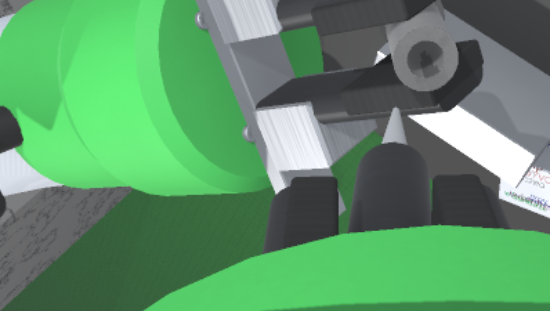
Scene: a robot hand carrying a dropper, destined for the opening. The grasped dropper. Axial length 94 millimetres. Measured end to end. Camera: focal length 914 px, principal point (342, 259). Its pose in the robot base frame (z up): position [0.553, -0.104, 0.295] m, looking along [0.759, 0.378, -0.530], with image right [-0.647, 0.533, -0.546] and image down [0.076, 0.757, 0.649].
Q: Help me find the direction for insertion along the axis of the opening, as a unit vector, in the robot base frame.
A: [0.65, 0.00, -0.76]

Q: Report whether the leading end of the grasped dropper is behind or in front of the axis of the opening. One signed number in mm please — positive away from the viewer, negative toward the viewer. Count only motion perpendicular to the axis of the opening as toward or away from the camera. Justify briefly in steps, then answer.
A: Leading end at (396, 110), opening at (425, 59)
Gap along the axis ≈ 2.5 mm
Pushed straight in, it lands at (395, 107)
Its miss has a component of 37.6 px away from the viewer
Scale that way ≈ 4.35 px/mm
Offset = 37.6 / 4.35 = 8.6 mm
Answer: 8.6

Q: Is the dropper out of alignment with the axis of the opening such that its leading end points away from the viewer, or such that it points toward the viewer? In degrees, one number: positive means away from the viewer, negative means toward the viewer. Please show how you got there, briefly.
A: Leading end at (396, 110)
50 mm back along its center line: (391, 195)
If it were straight, that would be at (412, 195)
The difference has a component of 6.1 px toward the viewer
At about 5.29 px/mm, that's 6.1 / 5.29 = 1.2 mm
Its tail end leans asin(1.2 / 50) = 1° that way, so its leading end points away from the viewer
Answer: 1

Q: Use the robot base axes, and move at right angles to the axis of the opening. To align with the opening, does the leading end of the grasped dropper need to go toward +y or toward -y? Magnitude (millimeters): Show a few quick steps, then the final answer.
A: Move to the right ≈ 9.2 mm, along [-0.73, 0.27, -0.63]
Move away from the viewer ≈ -8.6 mm, along [0.21, 0.96, 0.18]
y: 9.2 × 0.27 + -8.6 × 0.96 = -5.8 mm
Answer: 5.8 mm -y

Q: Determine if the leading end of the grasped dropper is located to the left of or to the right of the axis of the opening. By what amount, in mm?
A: 9.2 mm left

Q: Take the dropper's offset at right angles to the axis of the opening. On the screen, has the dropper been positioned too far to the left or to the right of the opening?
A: It has been positioned too far to the left.

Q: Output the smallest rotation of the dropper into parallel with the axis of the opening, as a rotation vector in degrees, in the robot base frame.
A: [-2, -3, -2]

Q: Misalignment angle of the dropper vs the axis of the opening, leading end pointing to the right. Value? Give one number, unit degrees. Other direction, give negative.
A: 4

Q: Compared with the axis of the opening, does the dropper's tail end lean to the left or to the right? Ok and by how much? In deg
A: 4 degrees left
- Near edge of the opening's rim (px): (421, 41)
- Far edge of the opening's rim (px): (430, 77)
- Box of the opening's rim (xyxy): [407, 40, 444, 77]
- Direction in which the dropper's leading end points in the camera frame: [0.07, -0.44, 0.90]
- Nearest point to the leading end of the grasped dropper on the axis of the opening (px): (426, 62)
